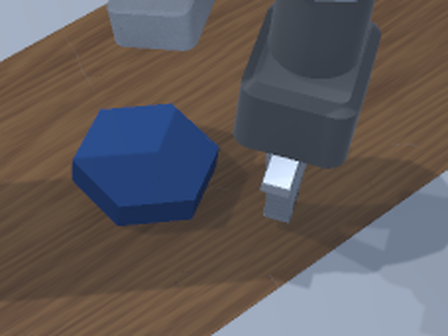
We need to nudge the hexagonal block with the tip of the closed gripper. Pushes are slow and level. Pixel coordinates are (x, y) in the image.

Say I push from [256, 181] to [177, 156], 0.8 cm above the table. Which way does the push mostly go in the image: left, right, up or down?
left

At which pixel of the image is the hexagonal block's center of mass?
[145, 163]

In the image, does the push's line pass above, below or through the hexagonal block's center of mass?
Above it

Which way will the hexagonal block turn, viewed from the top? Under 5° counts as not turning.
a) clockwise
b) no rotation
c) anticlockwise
c
